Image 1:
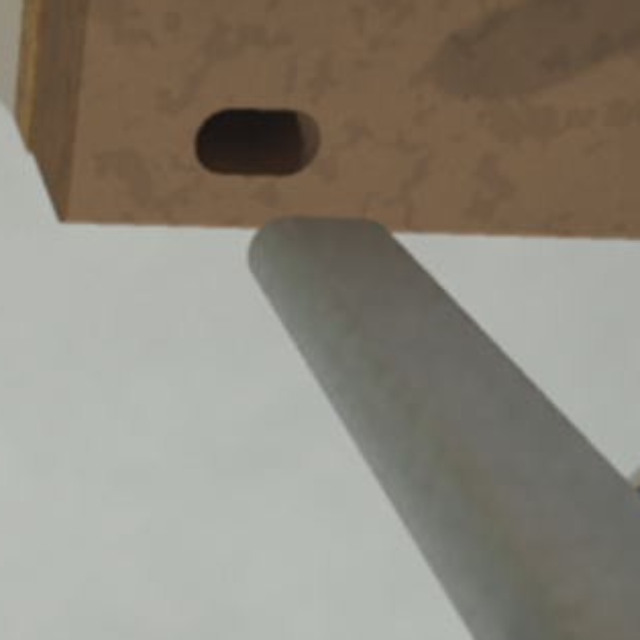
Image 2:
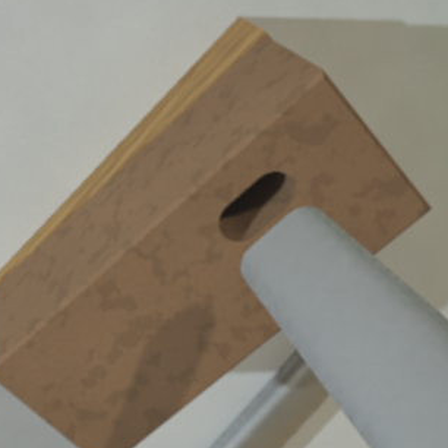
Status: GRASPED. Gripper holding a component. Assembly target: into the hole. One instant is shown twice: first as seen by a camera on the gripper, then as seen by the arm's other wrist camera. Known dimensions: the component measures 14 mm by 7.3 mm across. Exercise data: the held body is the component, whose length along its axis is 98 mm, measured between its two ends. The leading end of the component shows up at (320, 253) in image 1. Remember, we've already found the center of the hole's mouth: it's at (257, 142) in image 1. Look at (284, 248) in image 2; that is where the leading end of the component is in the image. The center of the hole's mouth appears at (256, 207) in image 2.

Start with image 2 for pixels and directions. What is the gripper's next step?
Swing the component's tail end 2.1° toward the bottom of the picture, pivoting on its tip. Shift the component 3 mm right and 3 mm toward the bottom of the picture. Then guide it straight in.
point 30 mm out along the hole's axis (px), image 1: (347, 231)
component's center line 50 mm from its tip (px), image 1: (551, 553)
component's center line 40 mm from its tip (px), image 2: (420, 393)
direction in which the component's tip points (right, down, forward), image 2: [-0.10, -0.43, 0.90]
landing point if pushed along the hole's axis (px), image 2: (240, 191)
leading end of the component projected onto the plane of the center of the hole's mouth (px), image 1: (252, 179)
